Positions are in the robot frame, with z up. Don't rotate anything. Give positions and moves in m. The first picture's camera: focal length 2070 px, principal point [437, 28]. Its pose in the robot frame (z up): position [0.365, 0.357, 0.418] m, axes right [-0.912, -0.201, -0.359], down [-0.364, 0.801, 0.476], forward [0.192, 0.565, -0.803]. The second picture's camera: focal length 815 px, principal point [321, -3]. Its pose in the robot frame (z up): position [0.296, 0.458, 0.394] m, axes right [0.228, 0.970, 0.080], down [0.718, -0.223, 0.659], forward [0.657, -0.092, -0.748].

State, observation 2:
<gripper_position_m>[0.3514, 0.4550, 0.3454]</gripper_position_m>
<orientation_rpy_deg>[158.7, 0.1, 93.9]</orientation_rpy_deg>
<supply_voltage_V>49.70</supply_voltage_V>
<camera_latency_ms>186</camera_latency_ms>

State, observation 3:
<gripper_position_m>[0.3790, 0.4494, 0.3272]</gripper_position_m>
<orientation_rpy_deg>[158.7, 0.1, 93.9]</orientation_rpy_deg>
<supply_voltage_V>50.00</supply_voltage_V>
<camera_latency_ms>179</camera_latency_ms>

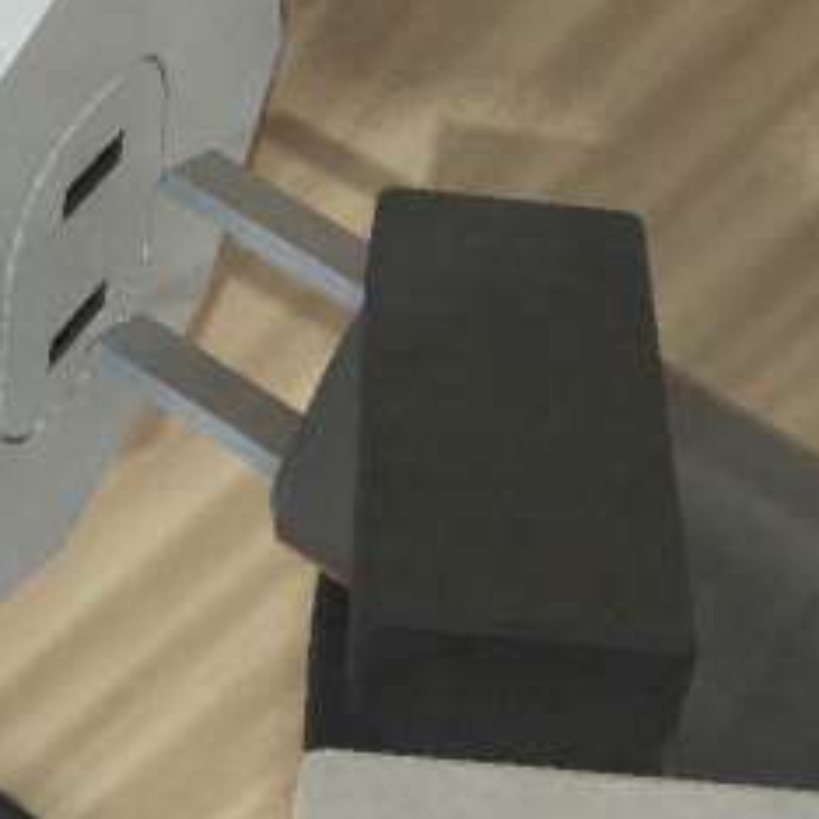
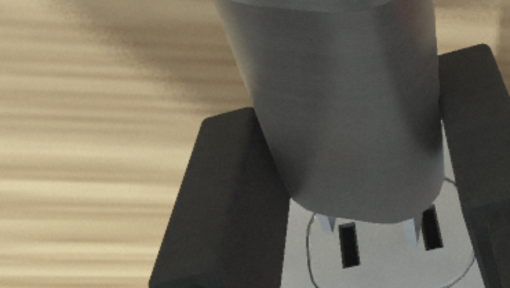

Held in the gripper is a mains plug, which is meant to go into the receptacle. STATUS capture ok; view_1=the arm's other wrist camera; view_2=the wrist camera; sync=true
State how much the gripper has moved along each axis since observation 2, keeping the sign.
[0.0276, -0.0056, -0.0182]
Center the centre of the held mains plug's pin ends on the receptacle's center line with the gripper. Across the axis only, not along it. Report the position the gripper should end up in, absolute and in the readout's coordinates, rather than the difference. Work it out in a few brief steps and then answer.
Now at [0.3790, 0.4494, 0.3272]
Move by [0.0000, 0.0015, 0.0006]
x: 0.3790 + 0.0000 = 0.3790
y: 0.4494 + 0.0015 = 0.4509
z: 0.3272 + 0.0006 = 0.3278
=> [0.3790, 0.4509, 0.3278]
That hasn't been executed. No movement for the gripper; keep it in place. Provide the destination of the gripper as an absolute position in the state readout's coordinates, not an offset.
[0.3790, 0.4494, 0.3272]
